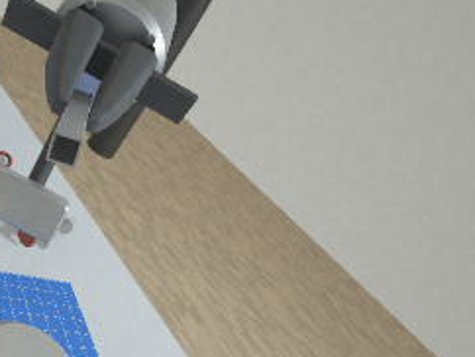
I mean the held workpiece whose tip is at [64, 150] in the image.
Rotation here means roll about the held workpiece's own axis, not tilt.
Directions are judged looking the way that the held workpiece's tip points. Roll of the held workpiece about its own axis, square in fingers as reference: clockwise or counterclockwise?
Clockwise
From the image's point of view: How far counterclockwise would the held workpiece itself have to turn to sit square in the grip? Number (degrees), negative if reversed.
-11
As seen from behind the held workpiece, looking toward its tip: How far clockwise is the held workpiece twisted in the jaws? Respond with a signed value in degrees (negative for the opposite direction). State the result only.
11
